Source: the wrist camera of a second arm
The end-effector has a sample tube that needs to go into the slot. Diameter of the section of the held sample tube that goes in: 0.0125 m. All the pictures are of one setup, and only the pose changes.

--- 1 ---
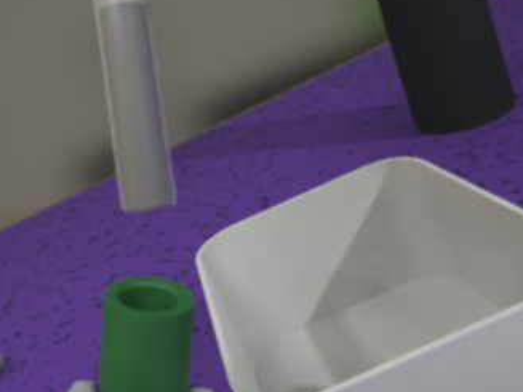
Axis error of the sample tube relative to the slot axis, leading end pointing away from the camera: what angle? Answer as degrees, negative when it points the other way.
-13

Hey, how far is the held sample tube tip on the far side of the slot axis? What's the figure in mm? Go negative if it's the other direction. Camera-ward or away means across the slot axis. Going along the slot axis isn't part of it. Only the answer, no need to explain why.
-6
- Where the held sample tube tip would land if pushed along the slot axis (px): (143, 308)

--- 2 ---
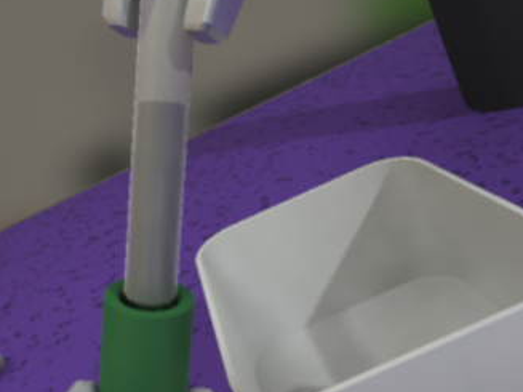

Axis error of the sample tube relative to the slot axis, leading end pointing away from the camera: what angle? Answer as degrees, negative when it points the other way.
0

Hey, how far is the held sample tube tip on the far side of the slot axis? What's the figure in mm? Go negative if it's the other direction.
0
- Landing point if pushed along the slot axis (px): (150, 295)

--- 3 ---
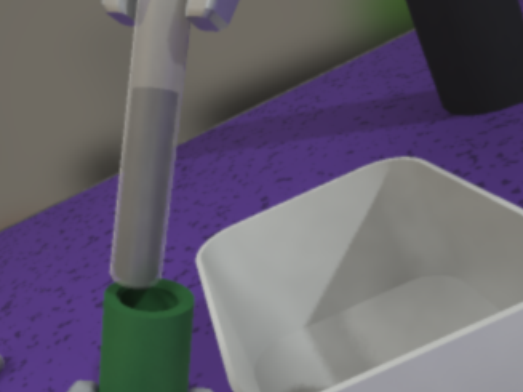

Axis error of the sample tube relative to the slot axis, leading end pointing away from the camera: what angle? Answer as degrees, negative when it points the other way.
2

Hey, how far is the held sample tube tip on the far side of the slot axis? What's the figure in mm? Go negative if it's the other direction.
3
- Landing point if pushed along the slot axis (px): (134, 289)

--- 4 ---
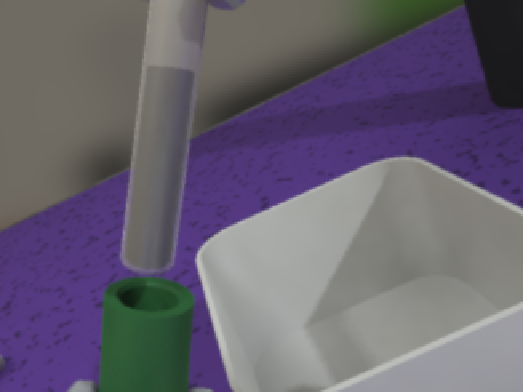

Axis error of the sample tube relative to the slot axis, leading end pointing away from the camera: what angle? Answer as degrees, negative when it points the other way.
2

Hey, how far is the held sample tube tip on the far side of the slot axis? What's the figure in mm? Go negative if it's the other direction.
-2
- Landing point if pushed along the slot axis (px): (144, 298)
